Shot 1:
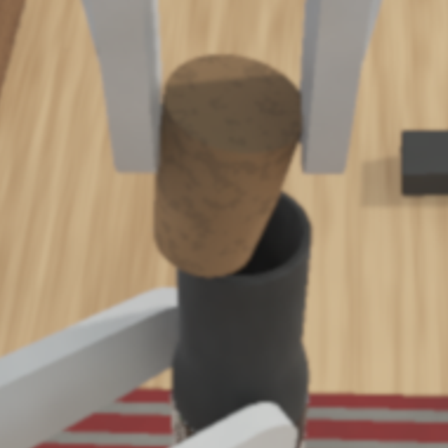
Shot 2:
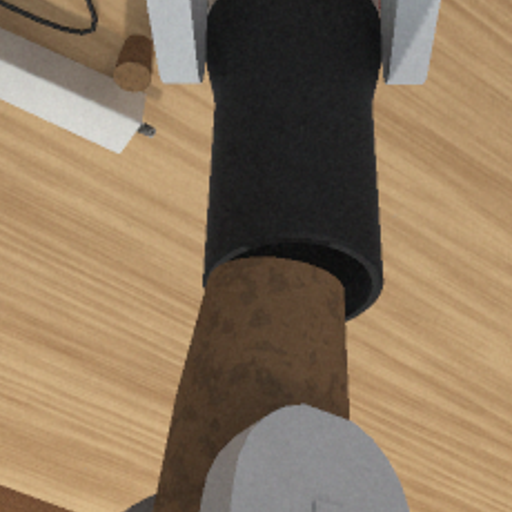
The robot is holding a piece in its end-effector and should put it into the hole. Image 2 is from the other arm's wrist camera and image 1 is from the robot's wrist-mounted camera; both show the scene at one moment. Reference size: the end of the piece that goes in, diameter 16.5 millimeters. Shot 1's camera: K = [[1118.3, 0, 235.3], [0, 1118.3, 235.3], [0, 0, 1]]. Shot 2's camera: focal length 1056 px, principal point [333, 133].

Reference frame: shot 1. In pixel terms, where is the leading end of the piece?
[203, 237]

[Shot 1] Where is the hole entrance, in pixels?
[243, 229]

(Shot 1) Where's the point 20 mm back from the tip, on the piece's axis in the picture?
[229, 130]

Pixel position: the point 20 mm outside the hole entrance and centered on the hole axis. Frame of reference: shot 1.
[245, 126]

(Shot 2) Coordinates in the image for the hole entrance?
[293, 287]

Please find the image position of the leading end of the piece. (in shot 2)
[276, 287]

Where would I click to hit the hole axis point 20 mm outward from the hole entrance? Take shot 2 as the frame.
[293, 463]

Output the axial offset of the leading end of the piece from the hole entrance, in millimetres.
5 mm

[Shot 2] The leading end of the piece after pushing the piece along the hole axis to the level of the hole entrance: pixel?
[276, 246]

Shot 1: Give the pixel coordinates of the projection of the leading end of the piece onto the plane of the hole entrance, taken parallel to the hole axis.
[203, 260]

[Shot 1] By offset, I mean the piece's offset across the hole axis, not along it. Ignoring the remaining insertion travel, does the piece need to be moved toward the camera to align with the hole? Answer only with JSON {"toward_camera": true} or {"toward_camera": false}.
{"toward_camera": false}

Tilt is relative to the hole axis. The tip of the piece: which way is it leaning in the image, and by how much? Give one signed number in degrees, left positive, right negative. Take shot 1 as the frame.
9.8°

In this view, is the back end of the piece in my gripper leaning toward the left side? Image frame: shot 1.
No

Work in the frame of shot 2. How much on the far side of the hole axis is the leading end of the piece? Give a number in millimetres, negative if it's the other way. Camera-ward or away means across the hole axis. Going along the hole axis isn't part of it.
-8

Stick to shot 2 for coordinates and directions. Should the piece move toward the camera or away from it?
away
